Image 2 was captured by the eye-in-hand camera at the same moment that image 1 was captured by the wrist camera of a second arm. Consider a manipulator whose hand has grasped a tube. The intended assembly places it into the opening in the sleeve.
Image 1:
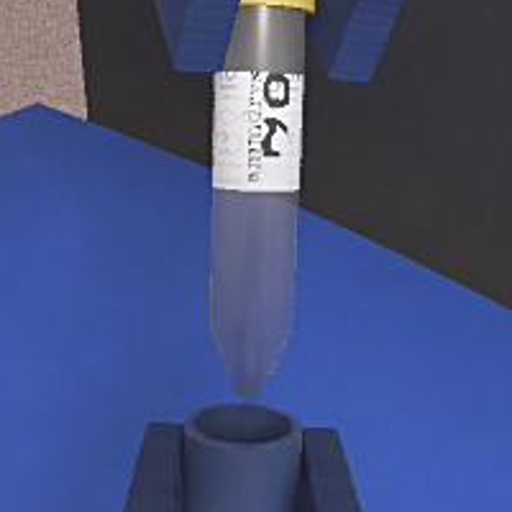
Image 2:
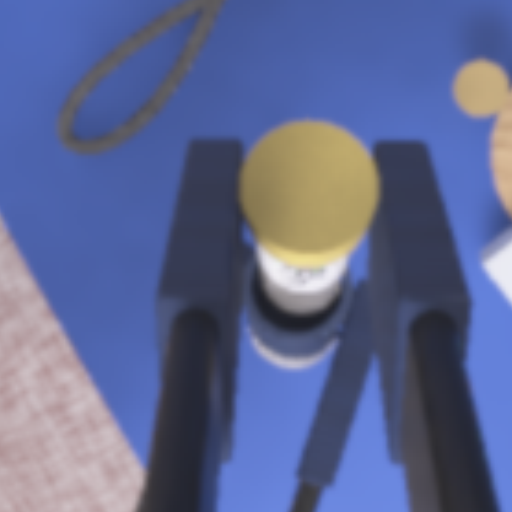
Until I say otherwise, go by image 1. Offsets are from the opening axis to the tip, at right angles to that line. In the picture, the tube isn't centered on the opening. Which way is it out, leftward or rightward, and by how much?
Rightward, 0.8 mm

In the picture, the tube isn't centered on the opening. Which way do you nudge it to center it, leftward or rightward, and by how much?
Leftward, 0.8 mm

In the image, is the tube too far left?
No
